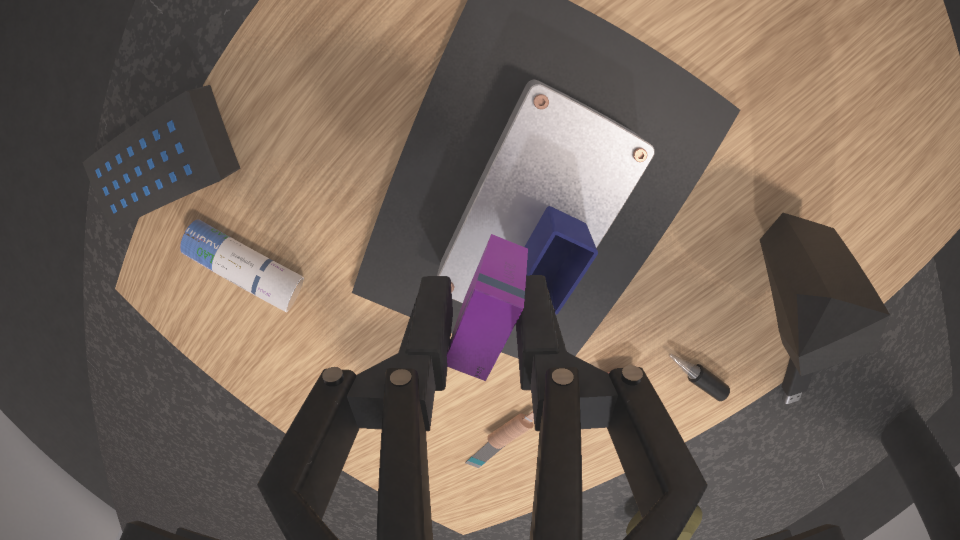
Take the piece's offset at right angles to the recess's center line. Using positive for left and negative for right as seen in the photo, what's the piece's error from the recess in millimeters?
+20.1 mm

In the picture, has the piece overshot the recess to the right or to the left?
It has overshot to the left.

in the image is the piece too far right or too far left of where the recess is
too far left

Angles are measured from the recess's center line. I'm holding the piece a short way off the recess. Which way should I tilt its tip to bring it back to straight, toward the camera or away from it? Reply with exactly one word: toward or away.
toward

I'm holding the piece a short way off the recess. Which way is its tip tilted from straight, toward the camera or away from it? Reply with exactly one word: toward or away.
away

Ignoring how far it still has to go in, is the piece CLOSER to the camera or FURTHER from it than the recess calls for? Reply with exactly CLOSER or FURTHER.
CLOSER

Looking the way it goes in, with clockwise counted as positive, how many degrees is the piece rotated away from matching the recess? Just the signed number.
-4

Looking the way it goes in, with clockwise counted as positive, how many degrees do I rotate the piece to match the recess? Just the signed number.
+4

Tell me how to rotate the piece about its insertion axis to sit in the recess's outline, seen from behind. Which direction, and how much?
Clockwise, 4 degrees

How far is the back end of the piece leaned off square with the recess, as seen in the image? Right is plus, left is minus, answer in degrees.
-4°

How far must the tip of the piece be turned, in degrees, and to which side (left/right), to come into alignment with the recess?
4 degrees, left

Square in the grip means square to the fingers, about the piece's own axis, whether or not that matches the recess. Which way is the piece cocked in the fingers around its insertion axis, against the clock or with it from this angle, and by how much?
With the clock, 22°

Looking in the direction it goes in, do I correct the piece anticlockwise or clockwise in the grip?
anticlockwise

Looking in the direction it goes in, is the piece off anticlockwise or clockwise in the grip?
clockwise
